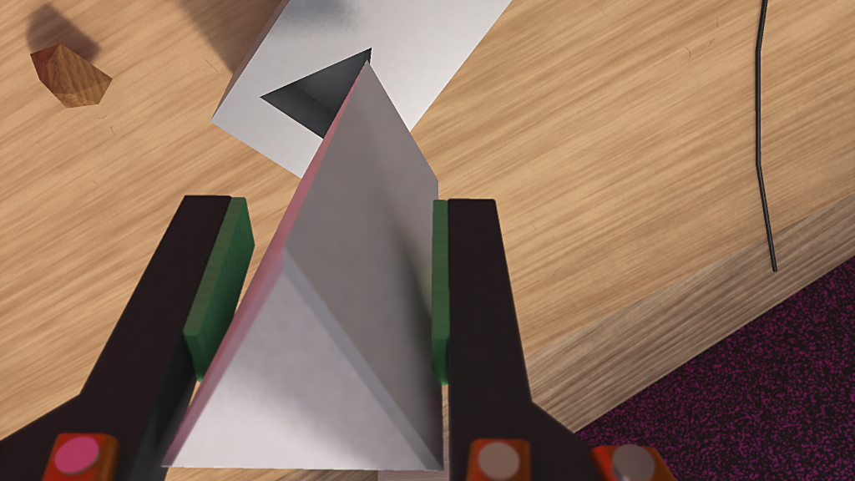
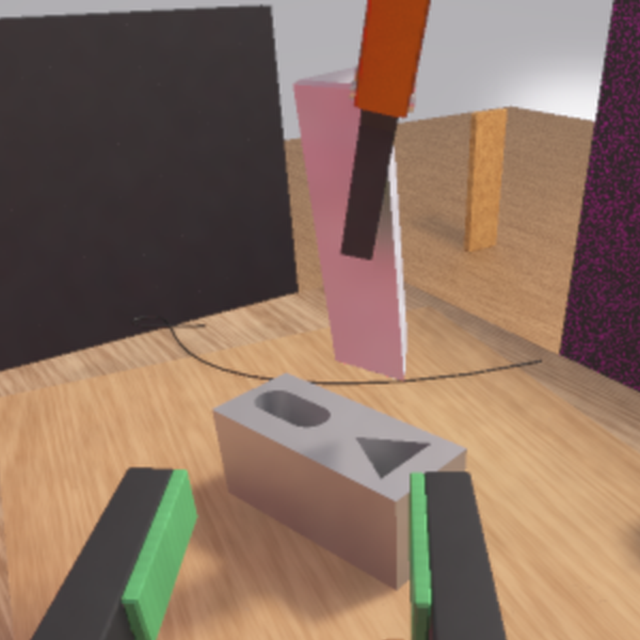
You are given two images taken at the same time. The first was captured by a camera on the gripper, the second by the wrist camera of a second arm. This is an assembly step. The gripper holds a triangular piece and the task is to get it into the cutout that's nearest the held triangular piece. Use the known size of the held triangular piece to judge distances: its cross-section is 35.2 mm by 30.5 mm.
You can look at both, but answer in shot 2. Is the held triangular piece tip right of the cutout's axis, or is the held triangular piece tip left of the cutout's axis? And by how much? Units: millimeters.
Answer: 2 mm left

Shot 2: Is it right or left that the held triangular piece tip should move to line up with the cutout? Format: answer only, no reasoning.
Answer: right

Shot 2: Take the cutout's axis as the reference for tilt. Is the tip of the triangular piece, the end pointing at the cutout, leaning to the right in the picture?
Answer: Yes

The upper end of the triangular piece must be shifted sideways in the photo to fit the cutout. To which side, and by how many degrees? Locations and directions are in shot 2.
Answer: Right, 4°

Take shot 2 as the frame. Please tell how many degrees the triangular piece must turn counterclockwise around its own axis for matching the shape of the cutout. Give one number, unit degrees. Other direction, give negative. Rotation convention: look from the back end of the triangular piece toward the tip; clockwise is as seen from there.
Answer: -37

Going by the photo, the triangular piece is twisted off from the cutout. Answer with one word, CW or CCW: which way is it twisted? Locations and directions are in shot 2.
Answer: CCW

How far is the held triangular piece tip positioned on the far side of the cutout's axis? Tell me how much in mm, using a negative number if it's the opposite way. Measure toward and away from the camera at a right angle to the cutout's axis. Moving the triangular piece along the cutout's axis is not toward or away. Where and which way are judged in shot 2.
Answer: 10

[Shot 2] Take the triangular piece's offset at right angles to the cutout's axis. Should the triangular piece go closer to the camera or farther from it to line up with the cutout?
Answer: Closer

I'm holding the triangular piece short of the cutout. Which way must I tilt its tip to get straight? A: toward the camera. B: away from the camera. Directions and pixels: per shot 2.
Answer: A
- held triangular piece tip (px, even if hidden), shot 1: [369, 140]
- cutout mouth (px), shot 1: [330, 104]
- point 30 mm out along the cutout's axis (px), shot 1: [329, 138]
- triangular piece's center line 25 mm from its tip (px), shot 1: [360, 173]
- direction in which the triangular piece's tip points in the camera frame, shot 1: [0.01, -0.42, 0.91]
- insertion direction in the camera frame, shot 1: [-0.11, -0.47, 0.87]
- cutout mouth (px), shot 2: [389, 452]
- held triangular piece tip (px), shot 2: [382, 360]
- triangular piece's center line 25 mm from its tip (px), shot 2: [377, 307]
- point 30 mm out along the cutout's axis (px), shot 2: [388, 394]
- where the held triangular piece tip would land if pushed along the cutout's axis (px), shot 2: [383, 440]
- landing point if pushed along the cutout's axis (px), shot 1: [364, 93]
